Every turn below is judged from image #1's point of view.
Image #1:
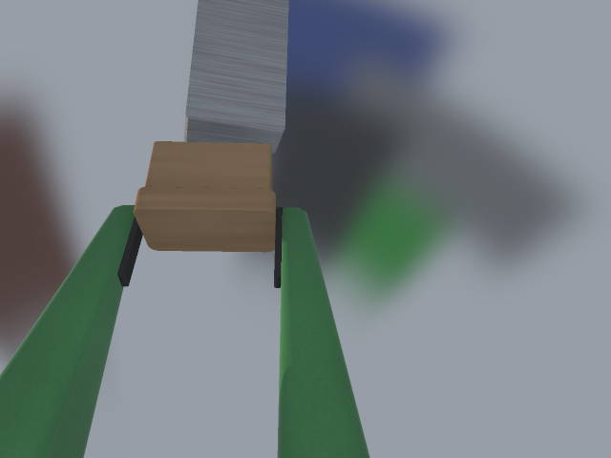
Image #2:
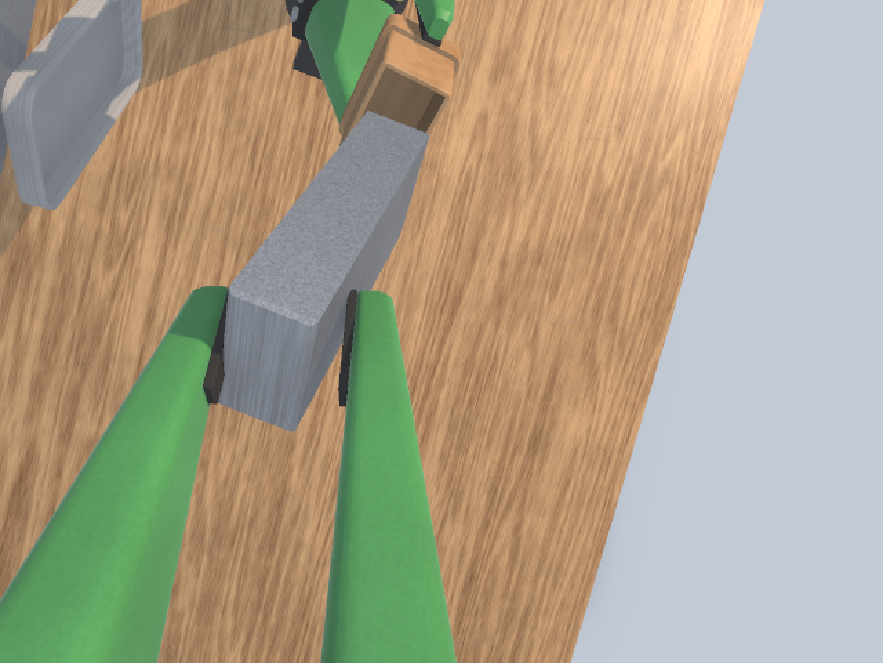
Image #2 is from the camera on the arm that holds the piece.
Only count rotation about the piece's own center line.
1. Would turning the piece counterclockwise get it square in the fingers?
No
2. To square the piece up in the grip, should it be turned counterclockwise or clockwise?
Clockwise
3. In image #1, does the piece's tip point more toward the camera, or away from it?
Toward
